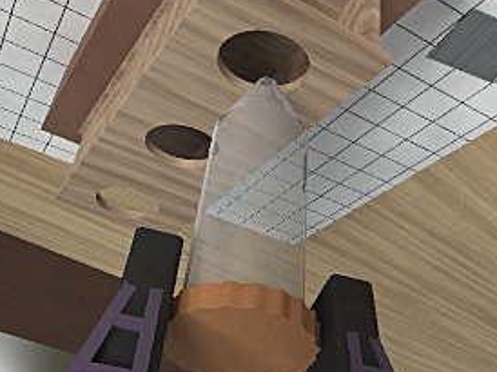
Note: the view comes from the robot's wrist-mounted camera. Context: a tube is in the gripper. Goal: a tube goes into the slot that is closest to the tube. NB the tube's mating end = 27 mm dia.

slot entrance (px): x=263, y=64
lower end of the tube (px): x=266, y=85
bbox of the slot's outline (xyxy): [217, 30, 310, 95]
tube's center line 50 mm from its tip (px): x=252, y=212
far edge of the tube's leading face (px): x=265, y=94
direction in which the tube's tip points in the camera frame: [0.05, -0.70, 0.71]
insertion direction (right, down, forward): [0.10, -0.81, 0.58]
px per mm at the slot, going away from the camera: 2.2
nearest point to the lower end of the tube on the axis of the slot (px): x=262, y=72
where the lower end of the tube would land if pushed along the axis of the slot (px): x=268, y=78
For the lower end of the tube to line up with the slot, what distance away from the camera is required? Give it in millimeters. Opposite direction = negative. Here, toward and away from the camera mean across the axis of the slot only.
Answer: -5.7
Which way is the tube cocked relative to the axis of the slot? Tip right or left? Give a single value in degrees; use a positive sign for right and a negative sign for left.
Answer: -1.5
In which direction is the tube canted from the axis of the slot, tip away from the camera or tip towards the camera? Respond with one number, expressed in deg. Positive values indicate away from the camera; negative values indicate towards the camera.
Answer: 10.6
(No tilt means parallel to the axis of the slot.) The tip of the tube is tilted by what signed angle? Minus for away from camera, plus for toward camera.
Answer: -10.6°
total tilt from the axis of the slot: 10.7 degrees
